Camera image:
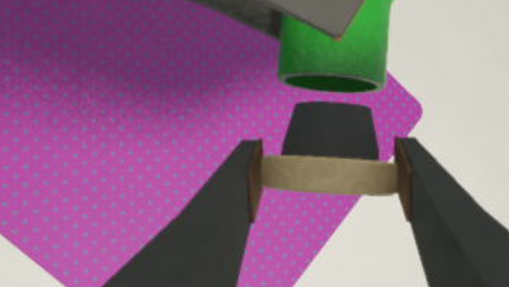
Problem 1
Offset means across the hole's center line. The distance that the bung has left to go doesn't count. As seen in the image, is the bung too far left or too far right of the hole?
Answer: Too far right
